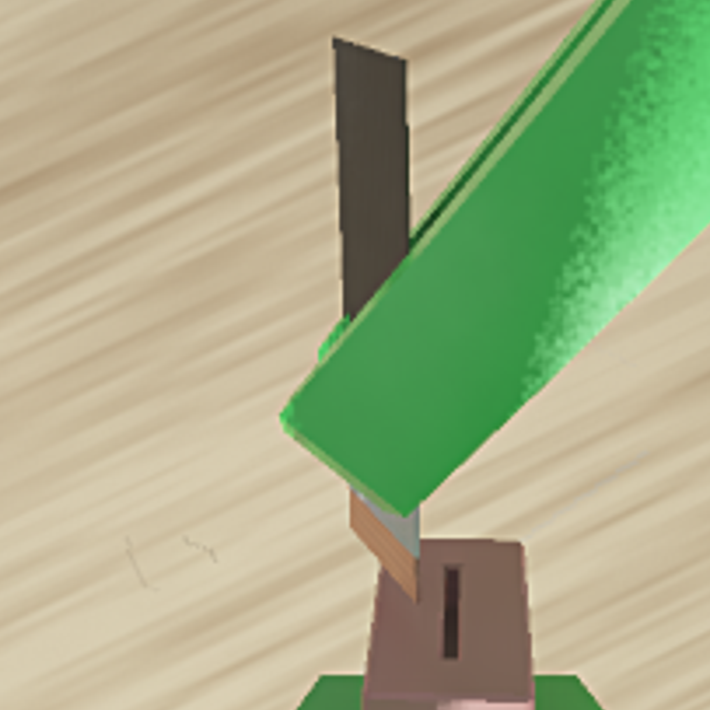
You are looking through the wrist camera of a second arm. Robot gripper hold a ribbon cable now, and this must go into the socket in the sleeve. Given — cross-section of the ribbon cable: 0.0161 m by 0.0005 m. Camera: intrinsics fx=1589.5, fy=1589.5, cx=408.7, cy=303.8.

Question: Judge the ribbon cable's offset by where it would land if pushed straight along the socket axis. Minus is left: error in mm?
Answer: -6 mm
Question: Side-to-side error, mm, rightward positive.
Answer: -6 mm
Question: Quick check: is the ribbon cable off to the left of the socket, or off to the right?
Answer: It's off to the left.
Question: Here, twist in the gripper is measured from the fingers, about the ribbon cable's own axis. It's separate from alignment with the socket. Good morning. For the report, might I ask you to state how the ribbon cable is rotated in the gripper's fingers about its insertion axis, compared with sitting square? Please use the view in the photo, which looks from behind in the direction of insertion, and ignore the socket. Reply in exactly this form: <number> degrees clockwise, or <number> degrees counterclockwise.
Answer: 29 degrees counterclockwise
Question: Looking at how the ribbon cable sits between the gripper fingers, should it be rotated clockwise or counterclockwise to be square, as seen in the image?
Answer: Clockwise
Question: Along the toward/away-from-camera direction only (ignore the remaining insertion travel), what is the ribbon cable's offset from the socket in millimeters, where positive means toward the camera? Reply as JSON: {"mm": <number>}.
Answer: {"mm": -5}
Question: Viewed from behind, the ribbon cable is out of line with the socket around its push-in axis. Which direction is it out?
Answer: Counterclockwise
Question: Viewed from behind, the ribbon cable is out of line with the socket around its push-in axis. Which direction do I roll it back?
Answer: Clockwise
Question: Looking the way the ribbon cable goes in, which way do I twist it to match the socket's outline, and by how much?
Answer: Clockwise, 24°
